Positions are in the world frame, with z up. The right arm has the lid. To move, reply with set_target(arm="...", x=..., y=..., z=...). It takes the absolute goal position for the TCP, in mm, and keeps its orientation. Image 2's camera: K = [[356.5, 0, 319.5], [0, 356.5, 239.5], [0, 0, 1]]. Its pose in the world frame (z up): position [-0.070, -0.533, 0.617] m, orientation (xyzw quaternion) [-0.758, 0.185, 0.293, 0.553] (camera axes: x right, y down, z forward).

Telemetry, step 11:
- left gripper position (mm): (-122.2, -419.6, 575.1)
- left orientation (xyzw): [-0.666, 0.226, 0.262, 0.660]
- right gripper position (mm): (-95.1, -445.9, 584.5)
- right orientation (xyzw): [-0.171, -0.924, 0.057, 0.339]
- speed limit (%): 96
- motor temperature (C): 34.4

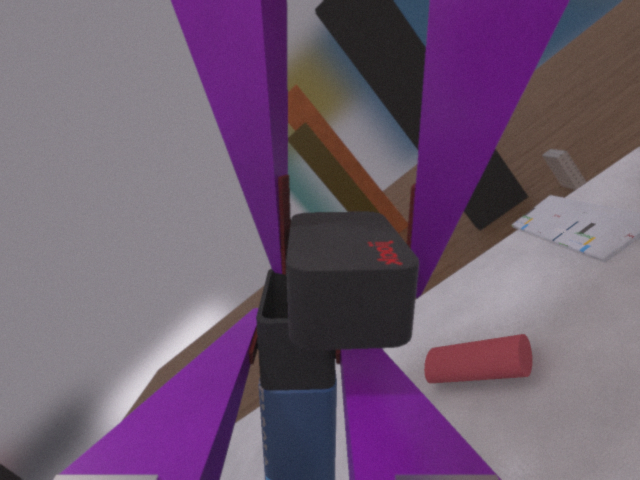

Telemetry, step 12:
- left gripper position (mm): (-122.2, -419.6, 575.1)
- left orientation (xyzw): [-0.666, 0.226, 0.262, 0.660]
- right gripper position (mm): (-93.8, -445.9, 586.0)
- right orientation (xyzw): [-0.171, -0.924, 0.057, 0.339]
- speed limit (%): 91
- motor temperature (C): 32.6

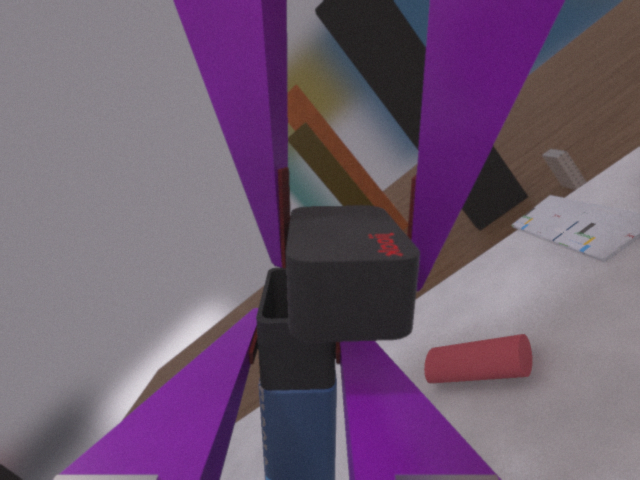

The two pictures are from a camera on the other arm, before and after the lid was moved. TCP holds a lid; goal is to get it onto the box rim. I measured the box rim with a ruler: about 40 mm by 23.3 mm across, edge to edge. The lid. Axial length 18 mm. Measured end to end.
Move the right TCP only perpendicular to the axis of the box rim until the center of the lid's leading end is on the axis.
set_target(arm="right", x=-104.8, y=-424.7, z=595.4)
